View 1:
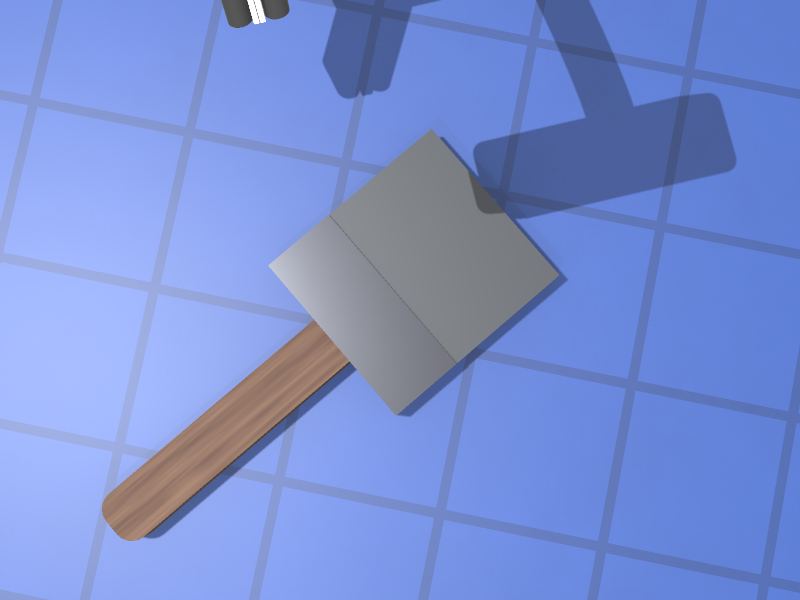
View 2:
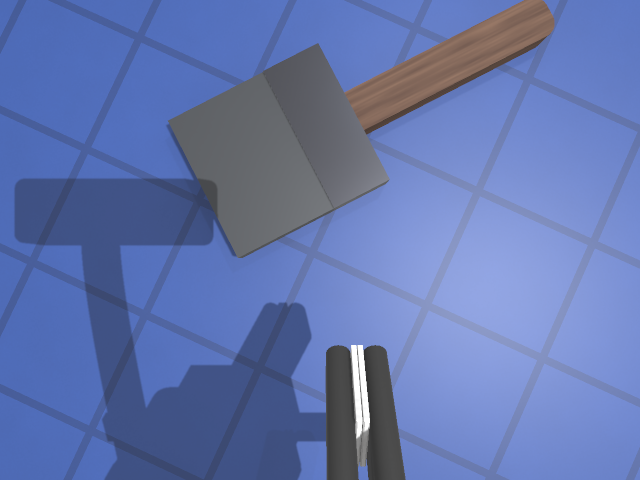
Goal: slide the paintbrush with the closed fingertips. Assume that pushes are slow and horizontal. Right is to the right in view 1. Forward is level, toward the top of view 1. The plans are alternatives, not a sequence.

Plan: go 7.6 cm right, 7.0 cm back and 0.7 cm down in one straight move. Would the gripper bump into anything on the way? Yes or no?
No

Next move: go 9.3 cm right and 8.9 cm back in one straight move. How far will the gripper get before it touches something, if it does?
All the way

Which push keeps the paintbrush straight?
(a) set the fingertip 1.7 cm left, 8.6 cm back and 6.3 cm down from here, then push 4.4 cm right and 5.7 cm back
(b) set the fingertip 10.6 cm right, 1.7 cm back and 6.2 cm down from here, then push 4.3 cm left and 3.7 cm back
(b)
